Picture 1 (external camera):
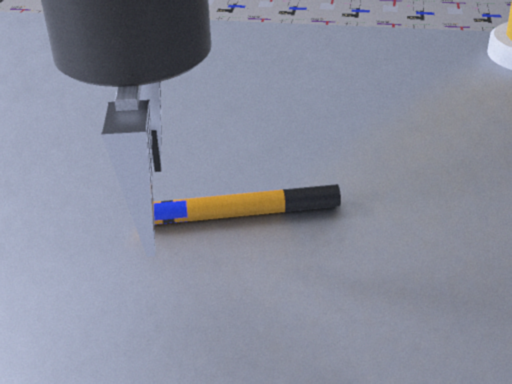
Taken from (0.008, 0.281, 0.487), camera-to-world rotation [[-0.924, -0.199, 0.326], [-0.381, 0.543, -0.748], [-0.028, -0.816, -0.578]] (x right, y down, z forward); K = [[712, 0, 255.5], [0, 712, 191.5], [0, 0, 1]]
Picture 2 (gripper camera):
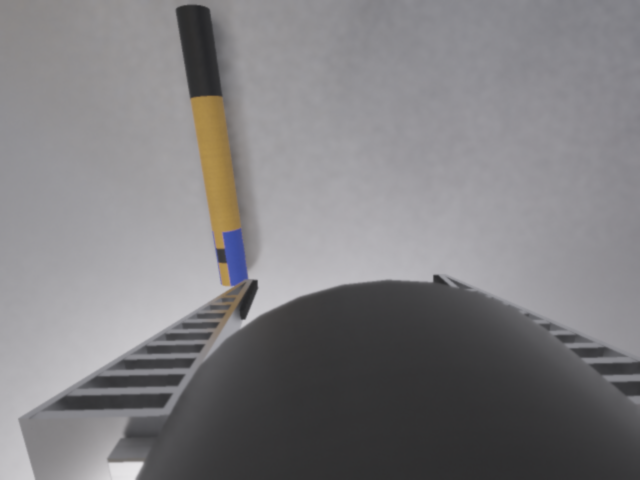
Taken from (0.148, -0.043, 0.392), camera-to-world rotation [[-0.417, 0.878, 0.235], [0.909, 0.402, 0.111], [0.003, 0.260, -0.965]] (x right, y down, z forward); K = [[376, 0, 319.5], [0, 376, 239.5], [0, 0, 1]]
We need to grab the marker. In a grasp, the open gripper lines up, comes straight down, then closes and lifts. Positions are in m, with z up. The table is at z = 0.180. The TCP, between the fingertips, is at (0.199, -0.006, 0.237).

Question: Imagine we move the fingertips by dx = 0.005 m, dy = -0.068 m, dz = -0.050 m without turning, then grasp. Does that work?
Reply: Yes

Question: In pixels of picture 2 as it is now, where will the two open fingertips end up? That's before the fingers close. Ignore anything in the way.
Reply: (155, 210) and (294, 207)
